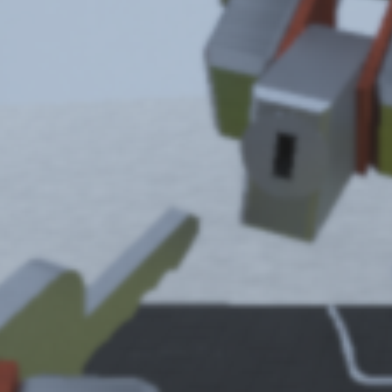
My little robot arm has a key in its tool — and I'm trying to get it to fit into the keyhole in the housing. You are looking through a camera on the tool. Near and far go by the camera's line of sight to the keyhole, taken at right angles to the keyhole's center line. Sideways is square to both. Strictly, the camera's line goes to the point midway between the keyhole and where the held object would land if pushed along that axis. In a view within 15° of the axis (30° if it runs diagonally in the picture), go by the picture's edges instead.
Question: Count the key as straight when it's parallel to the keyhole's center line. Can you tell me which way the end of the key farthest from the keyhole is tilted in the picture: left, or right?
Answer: Left
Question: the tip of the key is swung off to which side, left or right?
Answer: right
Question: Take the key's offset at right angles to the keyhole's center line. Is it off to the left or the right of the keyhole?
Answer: left
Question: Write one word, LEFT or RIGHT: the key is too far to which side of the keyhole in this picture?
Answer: LEFT
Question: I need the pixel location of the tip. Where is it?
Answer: (190, 222)
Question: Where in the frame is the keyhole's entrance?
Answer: (284, 156)
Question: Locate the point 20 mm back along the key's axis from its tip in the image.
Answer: (104, 309)
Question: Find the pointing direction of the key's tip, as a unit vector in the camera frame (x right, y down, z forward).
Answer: [0.41, -0.34, 0.84]
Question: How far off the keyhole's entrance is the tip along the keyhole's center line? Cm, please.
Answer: 2.1 cm
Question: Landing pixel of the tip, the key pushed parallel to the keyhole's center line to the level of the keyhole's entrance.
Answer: (250, 149)
